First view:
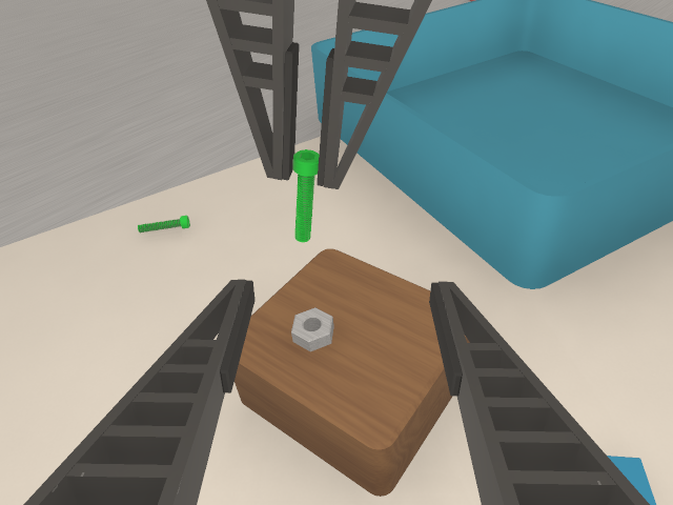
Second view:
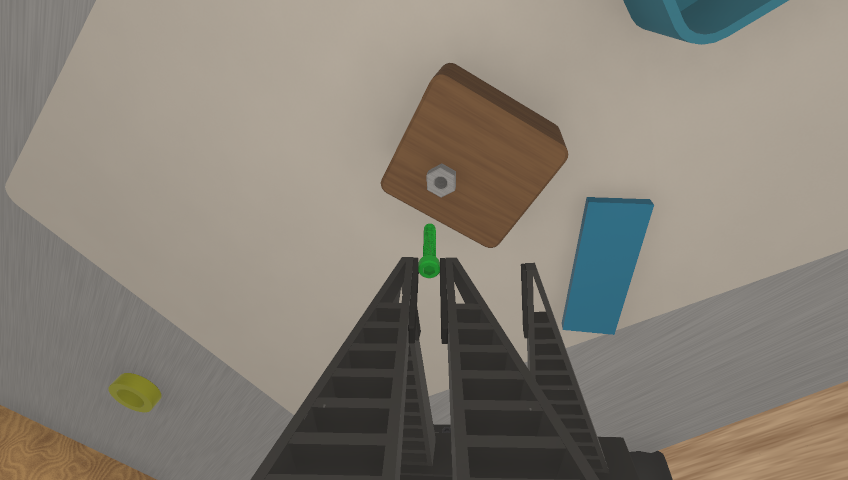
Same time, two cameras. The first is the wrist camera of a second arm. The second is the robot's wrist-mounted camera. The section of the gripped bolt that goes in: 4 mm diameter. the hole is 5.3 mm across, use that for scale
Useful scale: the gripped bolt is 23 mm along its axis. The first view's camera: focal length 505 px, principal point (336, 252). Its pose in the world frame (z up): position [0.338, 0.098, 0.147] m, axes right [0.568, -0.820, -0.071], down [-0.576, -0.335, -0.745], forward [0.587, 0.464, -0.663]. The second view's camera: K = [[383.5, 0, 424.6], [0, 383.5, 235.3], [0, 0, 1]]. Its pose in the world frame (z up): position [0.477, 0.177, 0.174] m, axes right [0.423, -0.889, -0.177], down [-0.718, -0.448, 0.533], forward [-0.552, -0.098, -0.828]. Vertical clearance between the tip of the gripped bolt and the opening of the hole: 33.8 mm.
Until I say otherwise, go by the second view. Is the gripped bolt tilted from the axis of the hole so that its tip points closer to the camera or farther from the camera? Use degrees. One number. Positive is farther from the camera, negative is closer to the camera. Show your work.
If it were straight, the gripped bolt would be seen about 33° from end-on
It's seen about 30° from end-on
Its back end leans 33 - 30 = 3° closer to the camera, so its tip points farther from the camera
So: 3
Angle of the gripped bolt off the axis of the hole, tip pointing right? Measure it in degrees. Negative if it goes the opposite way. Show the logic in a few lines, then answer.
Tip at (429, 228)
20 mm back along its center line: (429, 263)
If it were straight, that would be at (418, 263)
The difference has a component of 10.2 px right
At about 3.46 px/mm, that's 10.2 / 3.46 = 2.9 mm
Its back end leans asin(2.9 / 20) = 8° that way, so its tip points left
So: -8
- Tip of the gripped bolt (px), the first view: (302, 237)
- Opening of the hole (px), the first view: (312, 323)
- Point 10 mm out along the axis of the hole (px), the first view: (308, 300)
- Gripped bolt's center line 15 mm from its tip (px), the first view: (305, 187)
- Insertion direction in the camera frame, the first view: [0.07, 0.75, 0.66]
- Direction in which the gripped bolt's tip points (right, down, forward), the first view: [-0.09, 0.74, 0.67]
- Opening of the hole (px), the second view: (440, 183)
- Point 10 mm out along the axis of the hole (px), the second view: (436, 194)
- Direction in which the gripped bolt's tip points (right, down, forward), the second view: [0.02, -0.52, 0.85]
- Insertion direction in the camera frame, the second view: [0.18, -0.53, 0.83]
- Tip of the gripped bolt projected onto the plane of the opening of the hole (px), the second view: (443, 185)
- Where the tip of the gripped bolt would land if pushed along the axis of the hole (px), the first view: (315, 325)
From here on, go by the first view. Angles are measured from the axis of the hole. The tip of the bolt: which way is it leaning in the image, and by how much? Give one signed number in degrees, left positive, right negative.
9°
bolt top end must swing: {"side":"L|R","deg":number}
{"side":"L","deg":9}
